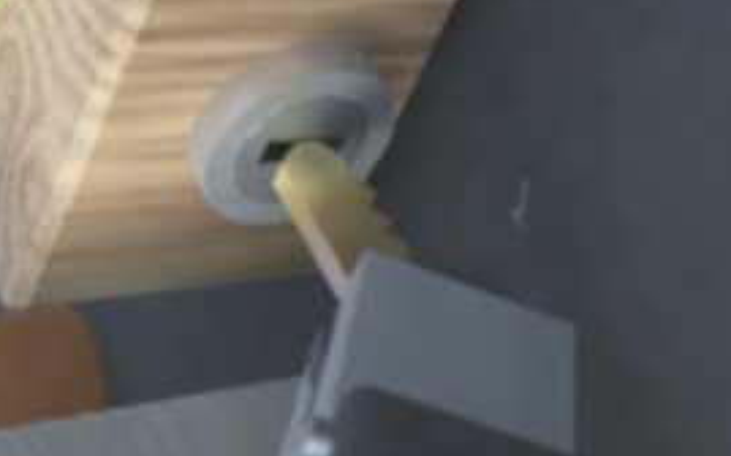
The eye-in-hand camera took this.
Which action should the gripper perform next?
It's lined up and straight, so push it straight in.
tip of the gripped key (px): x=302, y=150
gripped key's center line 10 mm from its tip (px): x=345, y=221
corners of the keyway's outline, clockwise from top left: x=267, y=140, x=347, y=135, x=336, y=158, x=256, y=164
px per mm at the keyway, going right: 10.4

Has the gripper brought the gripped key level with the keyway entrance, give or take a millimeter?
yes
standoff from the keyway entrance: 0 mm
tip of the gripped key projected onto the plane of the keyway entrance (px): x=302, y=149
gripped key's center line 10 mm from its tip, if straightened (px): x=345, y=221
